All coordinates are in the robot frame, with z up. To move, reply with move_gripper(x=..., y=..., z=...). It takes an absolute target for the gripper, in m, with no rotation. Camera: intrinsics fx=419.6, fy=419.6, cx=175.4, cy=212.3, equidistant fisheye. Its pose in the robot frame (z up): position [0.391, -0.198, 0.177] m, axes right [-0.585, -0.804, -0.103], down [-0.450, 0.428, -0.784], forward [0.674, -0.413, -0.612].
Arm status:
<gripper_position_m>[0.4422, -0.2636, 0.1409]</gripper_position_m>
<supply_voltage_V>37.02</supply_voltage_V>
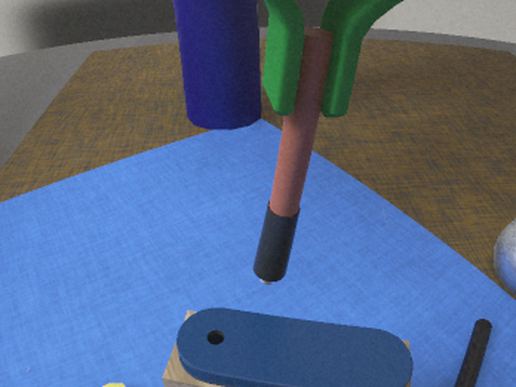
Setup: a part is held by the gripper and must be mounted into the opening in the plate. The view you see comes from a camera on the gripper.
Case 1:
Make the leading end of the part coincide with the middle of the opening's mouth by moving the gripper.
move_gripper(x=0.4393, y=-0.2413, z=0.1361)
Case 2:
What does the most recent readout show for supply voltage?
37.02 V
